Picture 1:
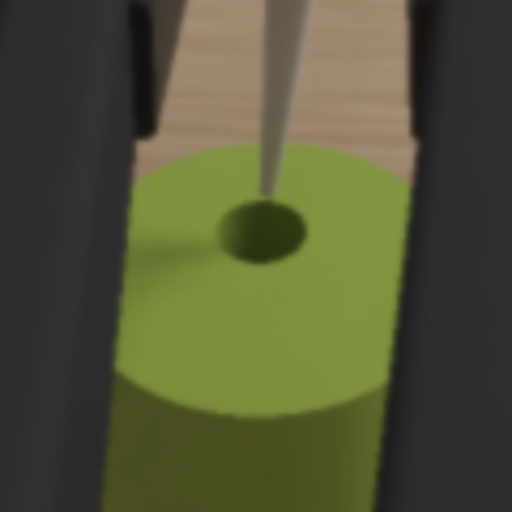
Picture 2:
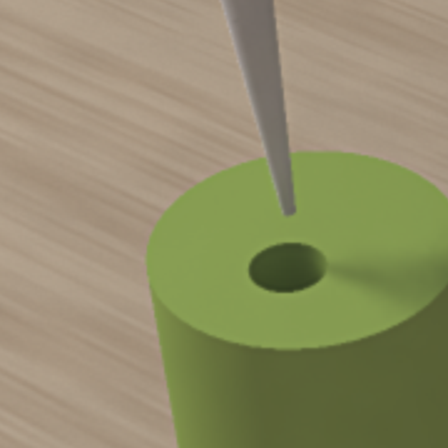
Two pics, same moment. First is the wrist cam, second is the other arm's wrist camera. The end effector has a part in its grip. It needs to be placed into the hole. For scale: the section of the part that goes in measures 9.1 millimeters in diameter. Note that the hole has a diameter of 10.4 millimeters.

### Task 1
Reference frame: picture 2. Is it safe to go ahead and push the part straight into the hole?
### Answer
Not yet. Tilt the part's tail end 3.6° right and 3.5° to the near side, pivoting on its tip. Move the part 1.0 mm left and 2.3 mm to the near side. Then push it straight in.
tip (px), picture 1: [267, 192]
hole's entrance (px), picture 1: [261, 231]
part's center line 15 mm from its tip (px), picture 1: [280, 77]
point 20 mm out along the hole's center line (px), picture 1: [262, 80]
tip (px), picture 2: [289, 212]
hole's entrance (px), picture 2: [288, 267]
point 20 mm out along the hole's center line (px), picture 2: [272, 141]
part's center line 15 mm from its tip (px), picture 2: [269, 112]
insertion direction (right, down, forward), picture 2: [0.01, 0.73, 0.68]
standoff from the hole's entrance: 7.2 mm
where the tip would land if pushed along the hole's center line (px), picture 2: [294, 255]
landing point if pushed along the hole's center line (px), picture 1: [266, 246]
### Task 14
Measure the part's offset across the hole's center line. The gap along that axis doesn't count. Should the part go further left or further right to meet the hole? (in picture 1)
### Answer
left
